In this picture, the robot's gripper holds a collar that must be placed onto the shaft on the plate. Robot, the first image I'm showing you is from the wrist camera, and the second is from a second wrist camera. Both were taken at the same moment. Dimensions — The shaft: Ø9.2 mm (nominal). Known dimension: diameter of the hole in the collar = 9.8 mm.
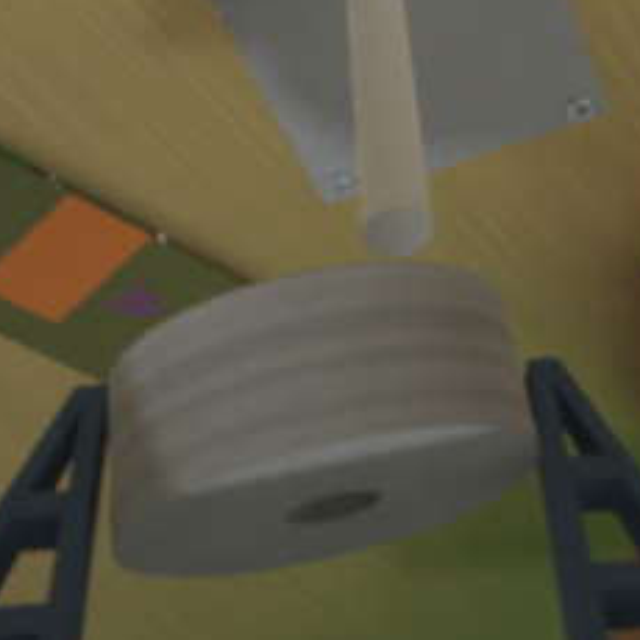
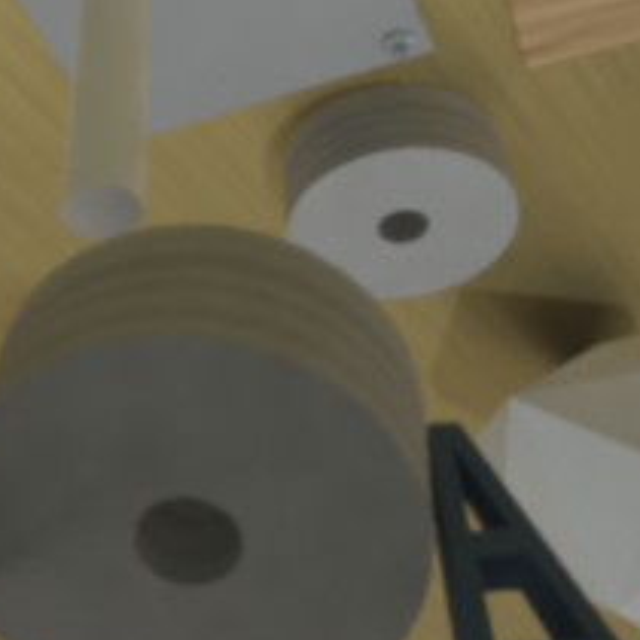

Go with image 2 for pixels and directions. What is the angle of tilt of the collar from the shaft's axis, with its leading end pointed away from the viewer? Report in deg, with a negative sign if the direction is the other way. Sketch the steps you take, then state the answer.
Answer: If it were straight, the collar would be seen about 60° from end-on
It's seen about 44° from end-on
Its tail end leans 60 - 44 = 16° toward the viewer, so its leading end points away from the viewer
=> 16
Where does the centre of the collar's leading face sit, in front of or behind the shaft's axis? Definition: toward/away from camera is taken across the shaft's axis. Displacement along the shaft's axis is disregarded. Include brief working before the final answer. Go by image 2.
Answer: Image 2: leading end at [207, 408], shaft at [101, 212]
Image 1: leading end at [311, 348], shaft at [397, 232]
Let g be the gap along the axis, d the offset away from image 2's camera, and s the offset to the right in image 2
s ≈ 11.5 mm
In image 2 it looks 18.2 mm out along the axis: 0.8 g + 0.6 d - 0.03 s = 18.2
In image 1 it looks 10.6 mm out along the axis: 0.77 g - 0.63 d - 0.08 s = 10.6
Solving: g = 19.2 mm, d = 5.2 mm
=> behind
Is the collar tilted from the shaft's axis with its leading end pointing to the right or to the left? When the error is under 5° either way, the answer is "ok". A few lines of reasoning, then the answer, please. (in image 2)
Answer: Leading end at [207, 408]
10 mm back along its center line: [195, 493]
If it were straight, that would be at [209, 514]
The difference has a component of 15.6 px to the left
At about 10.74 px/mm, that's 15.6 / 10.74 = 1.5 mm
Its tail end leans asin(1.5 / 10) = 9° that way, so its leading end points to the right
=> right
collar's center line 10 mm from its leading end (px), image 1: [325, 451]
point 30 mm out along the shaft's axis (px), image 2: [84, 497]
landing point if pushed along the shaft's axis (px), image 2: [204, 240]
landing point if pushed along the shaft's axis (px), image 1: [309, 204]
